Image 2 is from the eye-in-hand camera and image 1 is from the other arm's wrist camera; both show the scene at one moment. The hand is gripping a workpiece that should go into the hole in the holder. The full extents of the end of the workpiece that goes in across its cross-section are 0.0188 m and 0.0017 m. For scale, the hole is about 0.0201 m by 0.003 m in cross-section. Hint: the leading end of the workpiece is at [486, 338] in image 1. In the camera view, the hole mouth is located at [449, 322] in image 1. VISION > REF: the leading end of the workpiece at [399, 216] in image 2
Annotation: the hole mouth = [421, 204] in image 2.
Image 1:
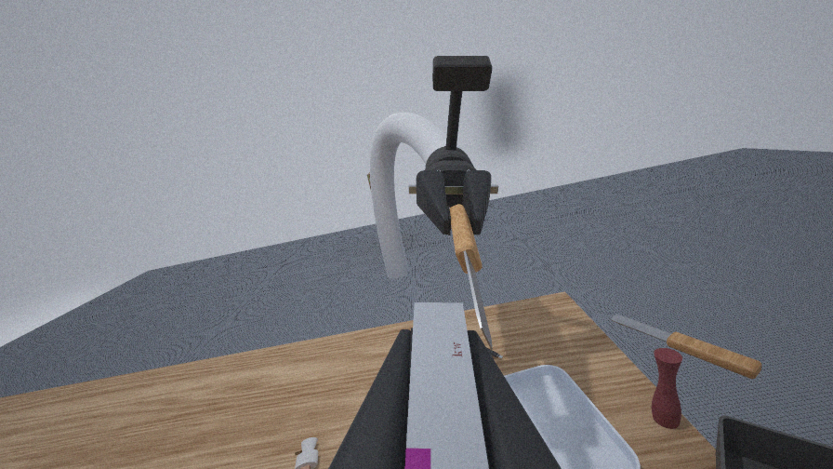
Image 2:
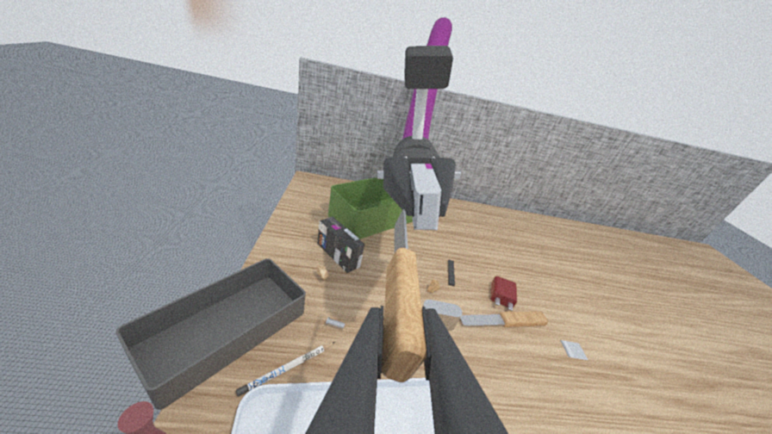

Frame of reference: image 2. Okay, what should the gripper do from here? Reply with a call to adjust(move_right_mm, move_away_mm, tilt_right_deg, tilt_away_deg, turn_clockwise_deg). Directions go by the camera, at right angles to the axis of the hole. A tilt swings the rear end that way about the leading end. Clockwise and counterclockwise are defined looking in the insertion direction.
adjust(20.2, -8.5, 0, 1, -24)

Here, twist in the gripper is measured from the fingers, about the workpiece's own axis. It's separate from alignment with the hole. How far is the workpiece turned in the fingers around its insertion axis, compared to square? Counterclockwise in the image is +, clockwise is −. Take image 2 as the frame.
-24°

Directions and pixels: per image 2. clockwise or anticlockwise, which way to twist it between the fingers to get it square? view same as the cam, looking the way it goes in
anticlockwise
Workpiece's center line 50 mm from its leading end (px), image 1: [473, 280]
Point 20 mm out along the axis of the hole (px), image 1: [447, 296]
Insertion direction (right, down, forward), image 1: [-0.03, 0.44, -0.90]
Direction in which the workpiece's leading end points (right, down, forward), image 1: [-0.03, 0.45, -0.89]
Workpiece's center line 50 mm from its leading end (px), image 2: [400, 244]
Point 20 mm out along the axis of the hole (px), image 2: [422, 214]
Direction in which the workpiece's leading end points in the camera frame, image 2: [0.03, -0.42, 0.91]
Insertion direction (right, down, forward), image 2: [0.03, -0.43, 0.90]
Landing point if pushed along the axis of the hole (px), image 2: [399, 216]
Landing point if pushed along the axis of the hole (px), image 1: [486, 340]

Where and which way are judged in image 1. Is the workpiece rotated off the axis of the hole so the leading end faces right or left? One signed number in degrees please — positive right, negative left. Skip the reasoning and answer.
0

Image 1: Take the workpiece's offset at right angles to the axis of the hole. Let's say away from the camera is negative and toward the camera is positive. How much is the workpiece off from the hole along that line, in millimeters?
-15 mm

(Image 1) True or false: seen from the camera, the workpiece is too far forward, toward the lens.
False
